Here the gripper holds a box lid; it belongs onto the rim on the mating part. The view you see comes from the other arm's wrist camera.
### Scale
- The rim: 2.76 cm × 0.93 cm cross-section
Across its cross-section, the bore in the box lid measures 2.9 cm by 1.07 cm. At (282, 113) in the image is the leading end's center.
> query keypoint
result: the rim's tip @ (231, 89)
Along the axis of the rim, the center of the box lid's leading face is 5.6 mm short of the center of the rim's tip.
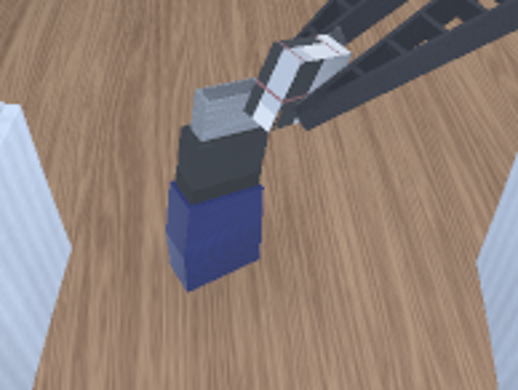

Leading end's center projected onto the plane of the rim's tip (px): (280, 126)
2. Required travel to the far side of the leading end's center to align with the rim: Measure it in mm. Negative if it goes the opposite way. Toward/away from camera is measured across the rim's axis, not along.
+18.1
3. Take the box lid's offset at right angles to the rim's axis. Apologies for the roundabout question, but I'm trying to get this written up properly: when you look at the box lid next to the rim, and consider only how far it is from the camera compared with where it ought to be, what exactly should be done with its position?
Move it farther from the camera
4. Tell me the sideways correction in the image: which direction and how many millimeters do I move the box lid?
Left, 20.5 mm
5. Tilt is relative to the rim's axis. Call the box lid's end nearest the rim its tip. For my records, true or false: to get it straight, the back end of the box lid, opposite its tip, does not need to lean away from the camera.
True
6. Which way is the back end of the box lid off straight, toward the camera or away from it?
Away from the camera, by 4.6°.
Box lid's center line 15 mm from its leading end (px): (299, 80)
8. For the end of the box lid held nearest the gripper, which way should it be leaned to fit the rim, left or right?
left
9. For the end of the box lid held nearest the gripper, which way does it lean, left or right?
right
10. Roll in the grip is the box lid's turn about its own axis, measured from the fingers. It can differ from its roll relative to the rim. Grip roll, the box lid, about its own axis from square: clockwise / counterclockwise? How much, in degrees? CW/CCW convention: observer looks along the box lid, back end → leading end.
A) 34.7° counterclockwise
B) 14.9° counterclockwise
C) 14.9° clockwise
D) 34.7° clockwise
B
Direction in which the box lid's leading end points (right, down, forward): [-0.37, 0.74, 0.57]
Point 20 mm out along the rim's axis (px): (239, 45)
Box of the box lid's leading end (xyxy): [242, 97, 319, 132]
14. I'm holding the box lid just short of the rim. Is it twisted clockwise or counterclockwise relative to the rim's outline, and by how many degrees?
Counterclockwise, 14.1 degrees.
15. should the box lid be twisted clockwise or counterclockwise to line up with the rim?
clockwise
